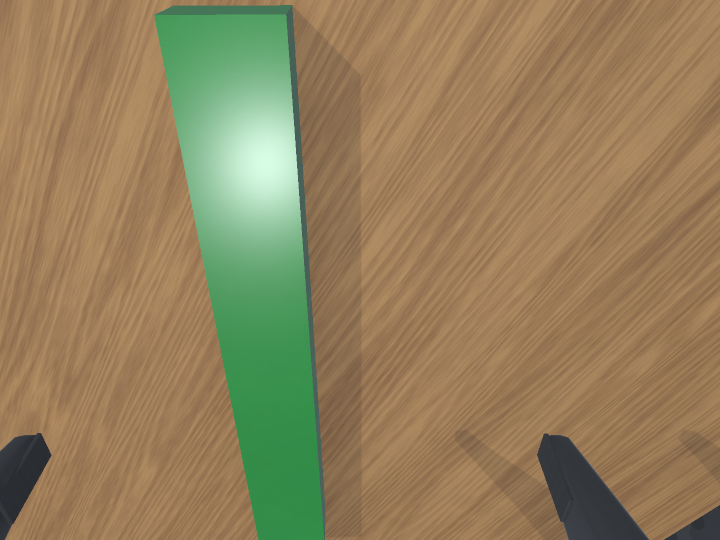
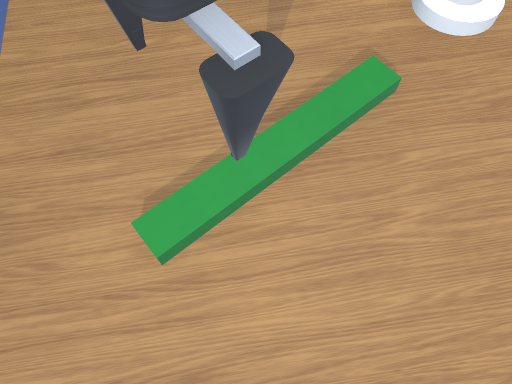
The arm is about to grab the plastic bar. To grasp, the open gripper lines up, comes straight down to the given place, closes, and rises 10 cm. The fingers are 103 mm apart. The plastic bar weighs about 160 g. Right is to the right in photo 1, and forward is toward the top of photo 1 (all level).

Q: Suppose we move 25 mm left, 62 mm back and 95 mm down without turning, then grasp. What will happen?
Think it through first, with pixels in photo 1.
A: Open fingertips: (143, 352) and (387, 353)
Their height above the table: 9 mm
Way in: clear.
The fingers overlap it by 10 mm from their tips.
Width at the pads: 35 mm
Once gripped, the pads press on it head-on.
Weight: about 160 g
Center of mass: (271, 356), 1 mm horizontally from the middle of where it's gripped
The pads can hold that.
Answer: It's held firmly, and lifts cleanly.

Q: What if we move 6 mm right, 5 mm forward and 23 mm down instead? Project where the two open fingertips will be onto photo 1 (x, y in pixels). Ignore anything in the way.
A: (109, 350) and (538, 352)
